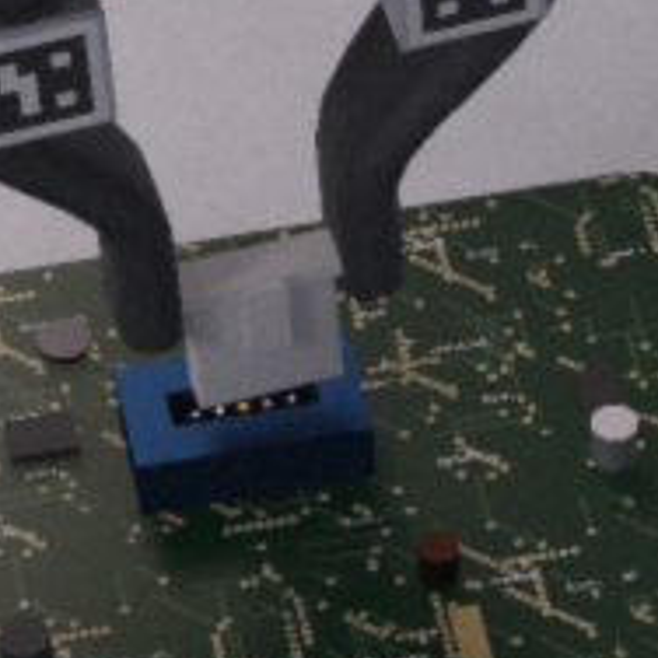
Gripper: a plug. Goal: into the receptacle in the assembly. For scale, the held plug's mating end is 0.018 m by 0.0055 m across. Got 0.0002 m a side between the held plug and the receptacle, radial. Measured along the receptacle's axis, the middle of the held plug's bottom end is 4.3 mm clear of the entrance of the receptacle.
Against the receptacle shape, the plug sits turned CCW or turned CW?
CCW

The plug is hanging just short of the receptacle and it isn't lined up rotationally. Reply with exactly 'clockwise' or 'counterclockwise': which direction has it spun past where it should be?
counterclockwise

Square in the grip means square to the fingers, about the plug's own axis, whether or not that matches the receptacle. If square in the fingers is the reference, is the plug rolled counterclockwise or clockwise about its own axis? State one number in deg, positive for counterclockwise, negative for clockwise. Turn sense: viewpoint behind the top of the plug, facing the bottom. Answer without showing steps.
0
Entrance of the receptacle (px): [242, 397]
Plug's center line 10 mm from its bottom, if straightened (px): [263, 319]

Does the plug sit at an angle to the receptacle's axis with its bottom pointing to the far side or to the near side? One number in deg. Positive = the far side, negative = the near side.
+2
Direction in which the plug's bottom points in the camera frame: [0.05, 0.58, 0.81]
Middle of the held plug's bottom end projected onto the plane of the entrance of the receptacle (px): [268, 401]
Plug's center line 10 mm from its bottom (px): [261, 321]
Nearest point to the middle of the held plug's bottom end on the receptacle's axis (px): [240, 373]

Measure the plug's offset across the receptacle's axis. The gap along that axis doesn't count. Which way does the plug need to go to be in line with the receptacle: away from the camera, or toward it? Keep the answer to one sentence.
It needs to go away from the camera.

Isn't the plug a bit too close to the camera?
Yes

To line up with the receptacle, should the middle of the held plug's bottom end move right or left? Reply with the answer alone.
Left
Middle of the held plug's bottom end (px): [266, 377]
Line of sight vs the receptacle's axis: 44°
